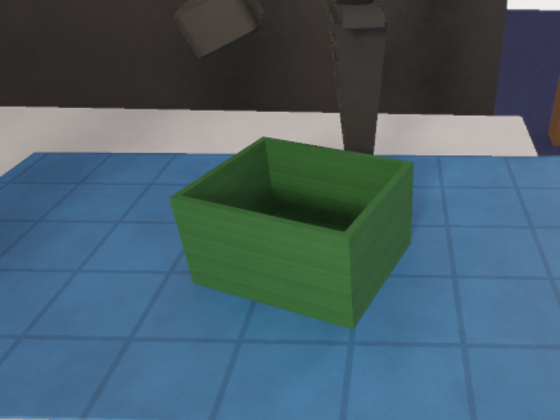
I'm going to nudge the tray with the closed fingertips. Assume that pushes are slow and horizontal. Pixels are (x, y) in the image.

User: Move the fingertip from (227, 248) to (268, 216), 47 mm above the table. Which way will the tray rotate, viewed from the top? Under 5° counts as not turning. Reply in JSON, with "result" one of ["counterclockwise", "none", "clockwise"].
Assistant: {"result": "none"}
